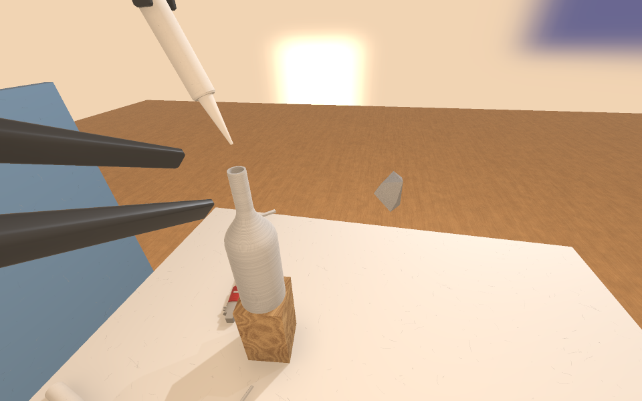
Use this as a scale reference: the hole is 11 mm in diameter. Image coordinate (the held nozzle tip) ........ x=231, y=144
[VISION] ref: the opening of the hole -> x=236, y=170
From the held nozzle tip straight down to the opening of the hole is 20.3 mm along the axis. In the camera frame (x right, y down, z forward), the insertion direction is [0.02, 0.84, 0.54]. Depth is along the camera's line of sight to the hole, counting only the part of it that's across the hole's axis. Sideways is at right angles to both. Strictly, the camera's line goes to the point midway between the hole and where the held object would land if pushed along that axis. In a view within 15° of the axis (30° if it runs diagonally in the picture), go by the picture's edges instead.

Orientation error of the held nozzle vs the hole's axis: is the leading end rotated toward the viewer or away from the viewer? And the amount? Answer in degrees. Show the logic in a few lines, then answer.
If it were straight, the held nozzle would be seen about 71° from end-on
It's seen about 88° from end-on
Its back end leans 88 - 71 = 17° away from the viewer, so its leading end points toward the viewer
So: Toward, 17°

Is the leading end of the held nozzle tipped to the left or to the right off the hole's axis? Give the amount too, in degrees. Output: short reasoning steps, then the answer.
Leading end at x=231, y=144
50 mm back along its center line: x=190, y=70
If it were straight, that would be at x=214, y=63
The difference has a component of 26.4 px to the left
At about 1.75 px/mm, that's 26.4 / 1.75 = 15.1 mm
Its back end leans asin(15.1 / 50) = 18° that way, so its leading end points to the right
So: Right, 18°

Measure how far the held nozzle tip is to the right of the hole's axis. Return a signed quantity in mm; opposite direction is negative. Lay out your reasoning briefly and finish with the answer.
Leading end at x=231, y=144, hole at x=236, y=170
Gap along the axis ≈ 20.3 mm
Pushed straight in, it lands at x=237, y=170
Its miss has a component of 1.1 px to the right
Scale that way ≈ 1.41 px/mm
Offset = 1.1 / 1.41 = 0.8 mm
So: +0.8

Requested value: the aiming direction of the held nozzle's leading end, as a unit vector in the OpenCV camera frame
[0.40, 0.85, 0.35]

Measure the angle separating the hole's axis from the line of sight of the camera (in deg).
65°

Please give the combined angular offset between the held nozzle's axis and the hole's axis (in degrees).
25°
